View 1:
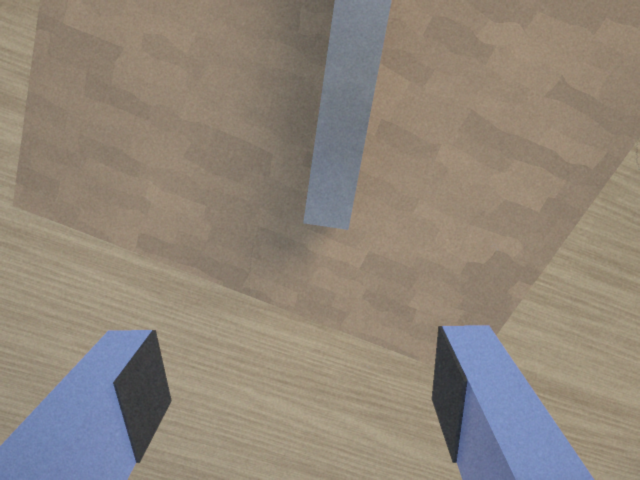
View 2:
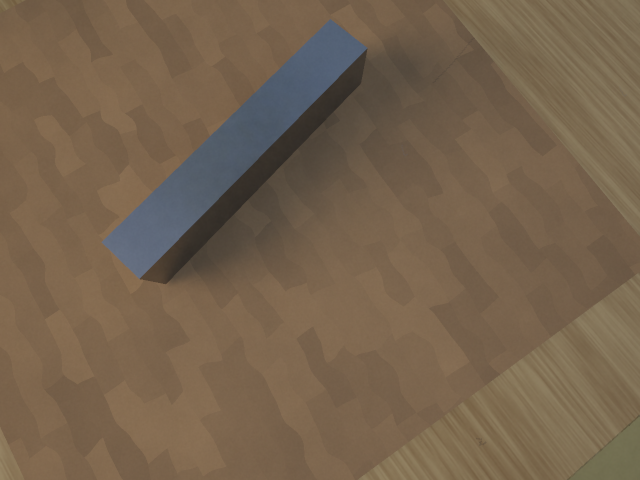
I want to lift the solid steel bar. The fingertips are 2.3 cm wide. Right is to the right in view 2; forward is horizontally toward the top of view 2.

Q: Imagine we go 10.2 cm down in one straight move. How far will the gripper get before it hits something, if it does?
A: All the way
